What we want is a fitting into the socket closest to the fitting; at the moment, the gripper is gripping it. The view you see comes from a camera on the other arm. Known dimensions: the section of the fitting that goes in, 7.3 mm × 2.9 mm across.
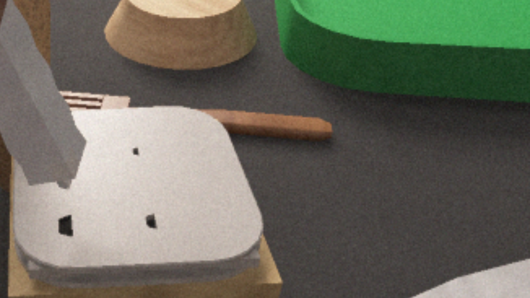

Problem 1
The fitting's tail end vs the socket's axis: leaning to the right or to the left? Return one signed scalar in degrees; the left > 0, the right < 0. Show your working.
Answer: Tip at (67, 179)
30 mm back along its center line: (6, 69)
If it were straight, that would be at (63, 57)
The difference has a component of 57.5 px to the left
At about 5.2 px/mm, that's 57.5 / 5.2 = 11.1 mm
Its tail end leans asin(11.1 / 30) = 22° that way, so its tip points to the right
Final answer: 22
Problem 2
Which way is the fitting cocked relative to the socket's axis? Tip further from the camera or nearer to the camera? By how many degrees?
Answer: 0°
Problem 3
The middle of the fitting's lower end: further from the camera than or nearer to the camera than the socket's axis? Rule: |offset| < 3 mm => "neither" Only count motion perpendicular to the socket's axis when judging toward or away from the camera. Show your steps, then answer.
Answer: Tip at (67, 179), socket at (65, 225)
Gap along the axis ≈ 15.5 mm
Pushed straight in, it lands at (68, 230)
Its miss has a component of 5.2 px nearer to the camera
Scale that way ≈ 2.94 px/mm
Offset = 5.2 / 2.94 = 1.8 mm
Final answer: neither
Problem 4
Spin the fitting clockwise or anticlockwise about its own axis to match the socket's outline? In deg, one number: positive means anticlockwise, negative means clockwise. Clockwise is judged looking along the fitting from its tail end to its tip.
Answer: 17
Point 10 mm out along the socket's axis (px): (64, 193)
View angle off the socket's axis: 47°
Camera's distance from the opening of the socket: 15.9 cm
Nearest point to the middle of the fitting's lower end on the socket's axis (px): (63, 174)
